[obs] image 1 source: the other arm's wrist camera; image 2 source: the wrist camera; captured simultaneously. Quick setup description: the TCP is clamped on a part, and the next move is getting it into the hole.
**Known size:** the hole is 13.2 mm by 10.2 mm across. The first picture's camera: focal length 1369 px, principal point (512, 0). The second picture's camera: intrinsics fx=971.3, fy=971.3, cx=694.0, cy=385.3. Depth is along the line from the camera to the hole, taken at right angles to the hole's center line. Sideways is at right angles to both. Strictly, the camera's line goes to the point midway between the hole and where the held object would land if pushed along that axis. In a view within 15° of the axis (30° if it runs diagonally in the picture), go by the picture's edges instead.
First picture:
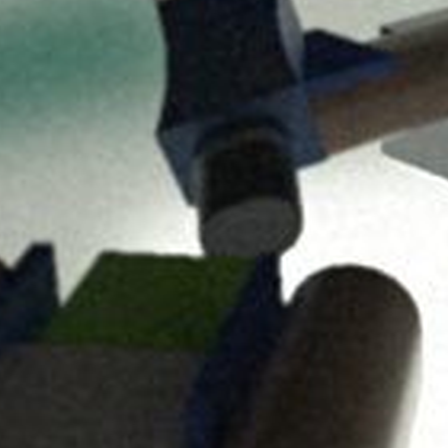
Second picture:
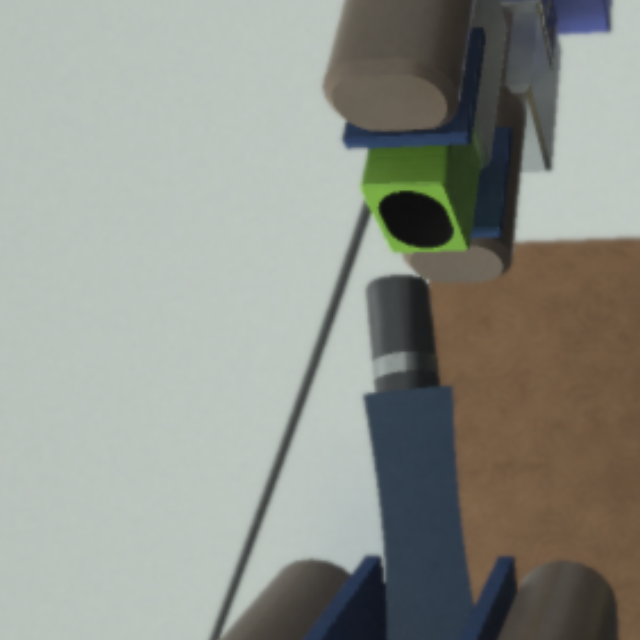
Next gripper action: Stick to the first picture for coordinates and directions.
Tilt the part's rear end 19° to the right, pivoting on its leading end. Turn it 16° anticlockwise, as seen from its rear end. Shift the part 2.5 mm to the left and 1.5 mm away from the viewer. Then guide it straight in.

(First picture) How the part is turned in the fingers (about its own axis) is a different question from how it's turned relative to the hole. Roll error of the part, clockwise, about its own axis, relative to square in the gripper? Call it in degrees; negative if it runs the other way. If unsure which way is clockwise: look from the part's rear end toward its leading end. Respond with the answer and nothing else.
18
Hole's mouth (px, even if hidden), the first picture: (183, 309)
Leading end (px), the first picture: (252, 234)
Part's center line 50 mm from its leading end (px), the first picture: (230, 20)
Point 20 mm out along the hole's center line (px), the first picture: (237, 212)
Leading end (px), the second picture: (397, 289)
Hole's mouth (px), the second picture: (416, 220)
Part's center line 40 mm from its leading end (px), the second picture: (427, 575)
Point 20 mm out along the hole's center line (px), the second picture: (398, 330)
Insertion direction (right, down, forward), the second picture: [-0.02, -0.86, 0.51]
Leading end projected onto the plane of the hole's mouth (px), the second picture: (411, 207)
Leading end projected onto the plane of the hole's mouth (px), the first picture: (213, 309)

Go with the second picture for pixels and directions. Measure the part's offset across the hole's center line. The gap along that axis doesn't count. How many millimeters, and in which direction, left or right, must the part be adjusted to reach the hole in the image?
1.0 mm, right

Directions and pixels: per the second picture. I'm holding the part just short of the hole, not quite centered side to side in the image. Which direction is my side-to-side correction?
Rightward.
